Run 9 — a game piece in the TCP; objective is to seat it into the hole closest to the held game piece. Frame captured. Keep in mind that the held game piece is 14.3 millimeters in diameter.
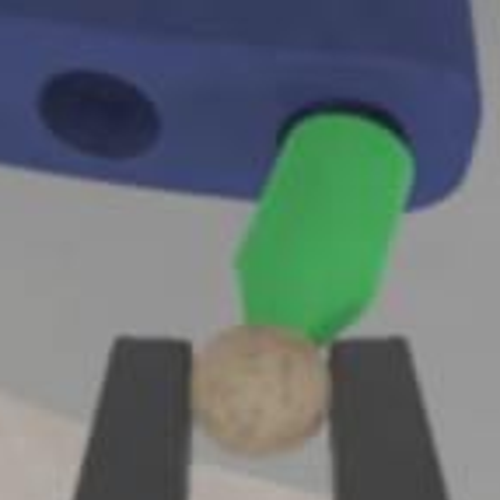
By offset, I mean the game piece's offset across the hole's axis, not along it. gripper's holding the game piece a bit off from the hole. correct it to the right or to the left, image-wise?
to the left

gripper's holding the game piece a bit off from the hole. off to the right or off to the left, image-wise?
to the right

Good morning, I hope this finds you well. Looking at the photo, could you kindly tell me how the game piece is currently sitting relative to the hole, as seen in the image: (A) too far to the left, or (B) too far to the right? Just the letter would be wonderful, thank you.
B

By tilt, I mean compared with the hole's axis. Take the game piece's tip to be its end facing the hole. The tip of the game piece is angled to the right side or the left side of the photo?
It is angled to the right side.

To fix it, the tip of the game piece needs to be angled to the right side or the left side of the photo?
It needs to be angled to the left side.

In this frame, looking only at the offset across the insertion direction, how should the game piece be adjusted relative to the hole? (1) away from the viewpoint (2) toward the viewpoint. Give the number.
1

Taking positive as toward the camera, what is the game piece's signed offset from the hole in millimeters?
+3.2 mm
